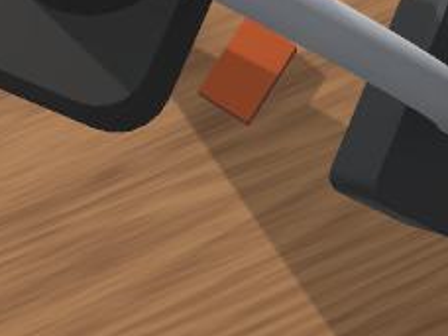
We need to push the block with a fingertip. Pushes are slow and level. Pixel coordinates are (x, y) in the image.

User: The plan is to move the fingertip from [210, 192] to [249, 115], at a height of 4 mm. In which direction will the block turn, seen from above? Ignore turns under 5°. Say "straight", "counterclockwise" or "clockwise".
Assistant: counterclockwise

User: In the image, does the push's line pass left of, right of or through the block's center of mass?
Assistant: Right of it

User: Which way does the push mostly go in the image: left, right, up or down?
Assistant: up
